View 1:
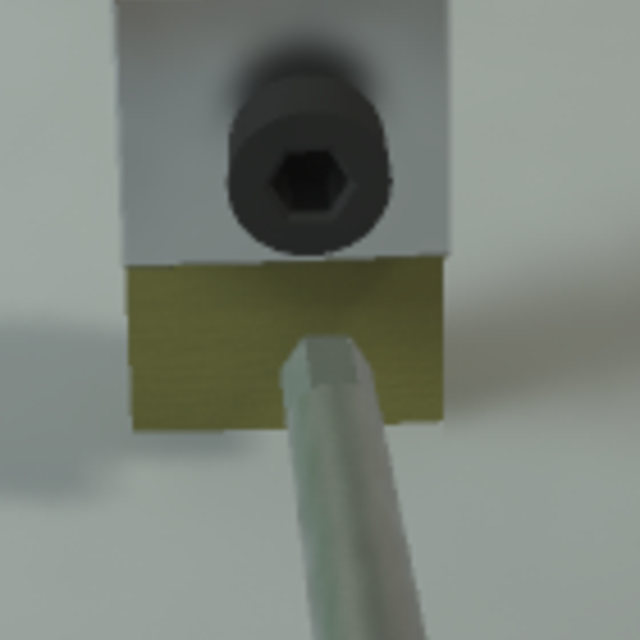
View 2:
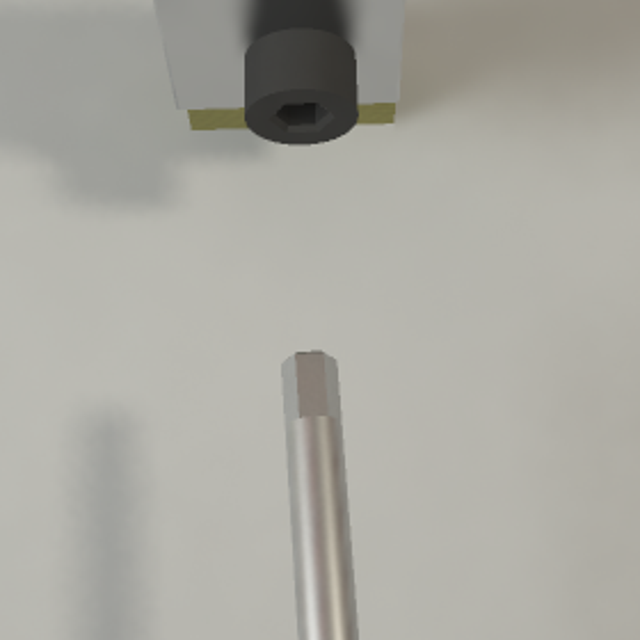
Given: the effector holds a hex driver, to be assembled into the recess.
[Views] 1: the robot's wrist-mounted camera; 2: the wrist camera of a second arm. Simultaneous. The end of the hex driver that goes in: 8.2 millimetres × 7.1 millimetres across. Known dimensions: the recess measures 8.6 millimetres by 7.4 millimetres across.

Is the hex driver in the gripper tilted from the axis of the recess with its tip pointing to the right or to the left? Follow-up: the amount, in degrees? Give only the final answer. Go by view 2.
Left, 2°

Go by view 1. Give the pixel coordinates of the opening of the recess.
(309, 185)

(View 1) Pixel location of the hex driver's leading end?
(325, 366)

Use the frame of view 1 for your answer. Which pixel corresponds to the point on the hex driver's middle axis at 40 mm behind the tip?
(366, 622)

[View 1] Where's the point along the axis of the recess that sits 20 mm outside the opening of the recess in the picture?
(316, 268)

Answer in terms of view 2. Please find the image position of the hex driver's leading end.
(308, 358)

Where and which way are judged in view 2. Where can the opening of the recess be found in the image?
(301, 118)

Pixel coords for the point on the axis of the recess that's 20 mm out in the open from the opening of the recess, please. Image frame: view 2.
(304, 233)

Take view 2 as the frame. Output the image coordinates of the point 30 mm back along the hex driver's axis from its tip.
(323, 565)

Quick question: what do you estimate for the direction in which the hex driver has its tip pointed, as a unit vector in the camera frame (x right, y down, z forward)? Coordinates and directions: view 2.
[-0.07, -0.90, 0.42]

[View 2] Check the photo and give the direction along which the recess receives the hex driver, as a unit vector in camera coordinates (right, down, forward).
[-0.03, -0.91, 0.42]

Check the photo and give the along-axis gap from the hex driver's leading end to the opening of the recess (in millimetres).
40.1 mm

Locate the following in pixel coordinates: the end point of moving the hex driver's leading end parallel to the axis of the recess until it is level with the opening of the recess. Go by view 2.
(302, 118)

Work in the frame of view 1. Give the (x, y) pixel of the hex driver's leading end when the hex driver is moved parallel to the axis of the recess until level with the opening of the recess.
(311, 185)
